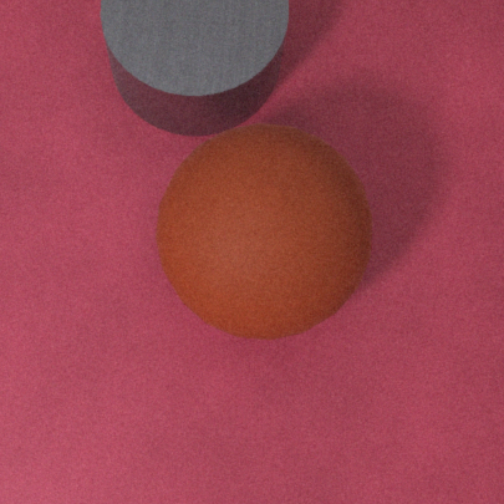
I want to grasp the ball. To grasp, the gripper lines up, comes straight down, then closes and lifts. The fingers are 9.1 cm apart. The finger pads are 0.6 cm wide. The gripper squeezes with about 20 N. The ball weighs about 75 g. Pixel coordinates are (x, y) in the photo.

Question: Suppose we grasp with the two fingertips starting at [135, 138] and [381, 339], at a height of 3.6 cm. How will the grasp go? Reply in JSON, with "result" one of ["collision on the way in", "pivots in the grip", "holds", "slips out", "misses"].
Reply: {"result": "holds"}
